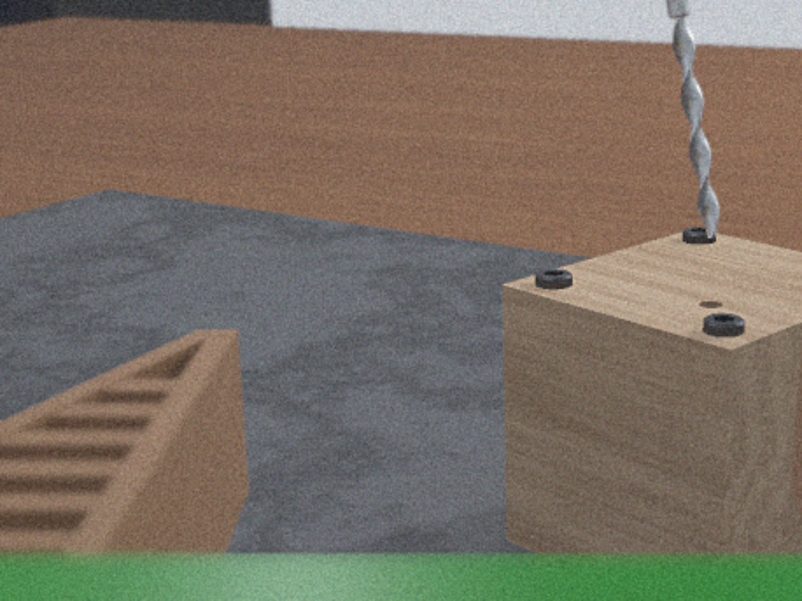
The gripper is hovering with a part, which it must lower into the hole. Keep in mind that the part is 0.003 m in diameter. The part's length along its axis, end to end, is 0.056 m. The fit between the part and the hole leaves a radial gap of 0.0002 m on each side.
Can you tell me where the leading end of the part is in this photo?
[712, 236]

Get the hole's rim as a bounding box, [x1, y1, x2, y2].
[698, 301, 722, 308]

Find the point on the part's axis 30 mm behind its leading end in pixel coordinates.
[680, 22]

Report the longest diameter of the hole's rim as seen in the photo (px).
24 px

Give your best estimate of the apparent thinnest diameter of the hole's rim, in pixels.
7 px

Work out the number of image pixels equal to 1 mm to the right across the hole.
7.0

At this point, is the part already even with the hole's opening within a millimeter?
No

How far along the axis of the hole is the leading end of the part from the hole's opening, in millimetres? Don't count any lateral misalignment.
10 mm

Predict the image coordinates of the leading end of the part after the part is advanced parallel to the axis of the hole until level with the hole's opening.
[709, 305]

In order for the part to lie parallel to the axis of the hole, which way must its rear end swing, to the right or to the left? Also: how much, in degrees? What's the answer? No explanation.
Right, 10°

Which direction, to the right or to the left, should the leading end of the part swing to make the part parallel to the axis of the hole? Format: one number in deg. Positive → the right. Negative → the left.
-10

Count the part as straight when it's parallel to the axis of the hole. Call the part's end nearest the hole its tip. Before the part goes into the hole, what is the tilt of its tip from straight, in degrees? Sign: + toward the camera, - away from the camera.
+8°

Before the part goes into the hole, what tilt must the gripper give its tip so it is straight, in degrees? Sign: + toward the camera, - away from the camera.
-8°
